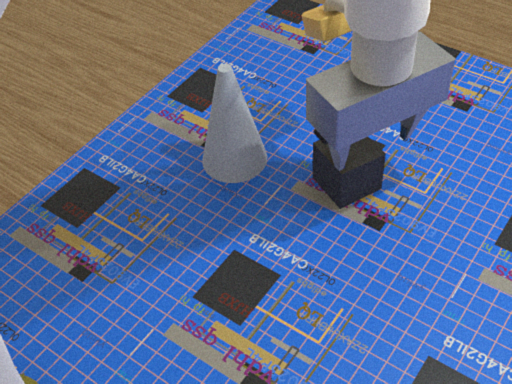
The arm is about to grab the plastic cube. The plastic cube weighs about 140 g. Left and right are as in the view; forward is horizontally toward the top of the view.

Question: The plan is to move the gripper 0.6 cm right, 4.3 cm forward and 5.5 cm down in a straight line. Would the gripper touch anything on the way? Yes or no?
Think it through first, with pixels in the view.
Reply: Path of the gripper's tip: (372, 152) to (370, 159)
Height above the table: 6.3 cm to 0.9 cm
After 1.3 cm, a finger hits the plastic cube at (344, 169).
Answer: Yes
